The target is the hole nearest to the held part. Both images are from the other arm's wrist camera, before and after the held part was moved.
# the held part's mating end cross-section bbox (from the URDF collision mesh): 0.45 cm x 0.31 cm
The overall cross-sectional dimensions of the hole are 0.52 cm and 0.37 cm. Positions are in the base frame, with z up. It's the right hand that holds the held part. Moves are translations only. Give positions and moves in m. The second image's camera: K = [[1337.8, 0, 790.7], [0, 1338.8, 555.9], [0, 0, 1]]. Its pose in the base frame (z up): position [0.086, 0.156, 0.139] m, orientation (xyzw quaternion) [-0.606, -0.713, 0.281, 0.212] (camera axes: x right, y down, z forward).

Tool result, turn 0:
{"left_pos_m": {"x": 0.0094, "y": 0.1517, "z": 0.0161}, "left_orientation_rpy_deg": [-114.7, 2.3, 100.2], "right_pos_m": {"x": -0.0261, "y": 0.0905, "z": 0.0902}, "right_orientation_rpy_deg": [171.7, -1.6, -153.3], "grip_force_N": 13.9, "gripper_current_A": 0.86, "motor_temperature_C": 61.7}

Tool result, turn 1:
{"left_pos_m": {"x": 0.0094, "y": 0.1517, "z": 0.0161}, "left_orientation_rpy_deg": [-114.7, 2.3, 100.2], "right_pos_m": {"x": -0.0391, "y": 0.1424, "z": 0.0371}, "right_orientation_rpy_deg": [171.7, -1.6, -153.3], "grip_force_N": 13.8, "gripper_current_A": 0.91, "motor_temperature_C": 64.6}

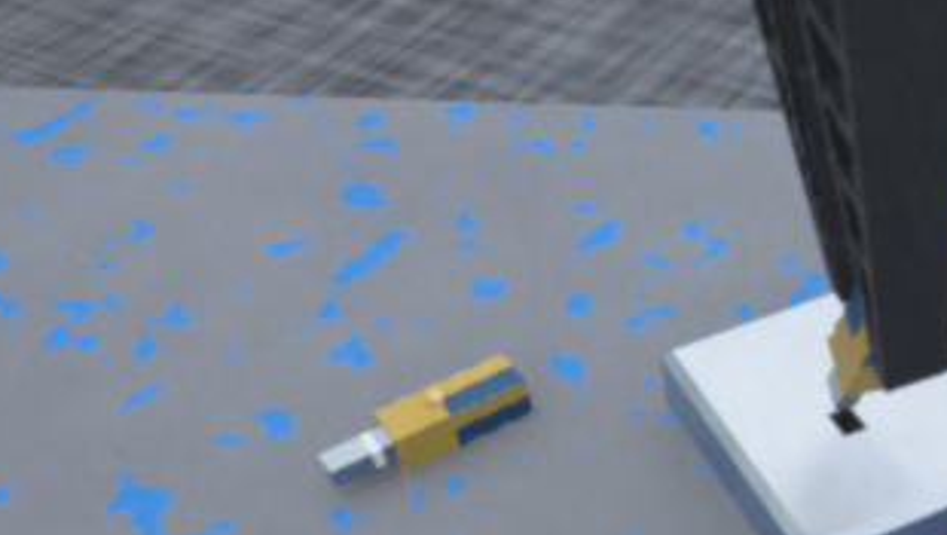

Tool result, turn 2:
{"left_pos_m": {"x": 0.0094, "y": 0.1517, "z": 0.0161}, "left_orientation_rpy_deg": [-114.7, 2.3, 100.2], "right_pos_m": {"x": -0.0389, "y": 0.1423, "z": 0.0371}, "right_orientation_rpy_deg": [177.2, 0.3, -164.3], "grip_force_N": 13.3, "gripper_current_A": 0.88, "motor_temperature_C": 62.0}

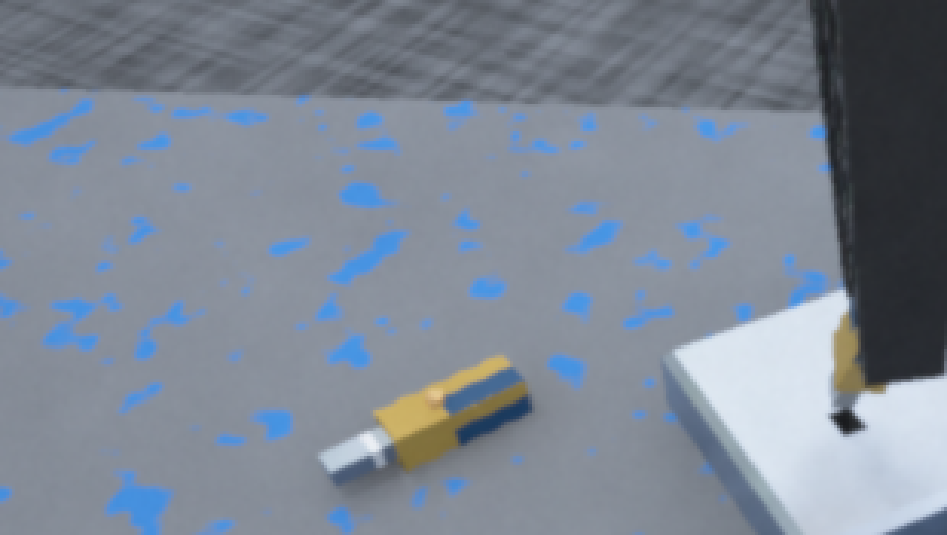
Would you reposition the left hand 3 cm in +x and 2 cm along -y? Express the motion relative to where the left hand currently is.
{"x": 0.0300, "y": -0.0200, "z": 0.0000}
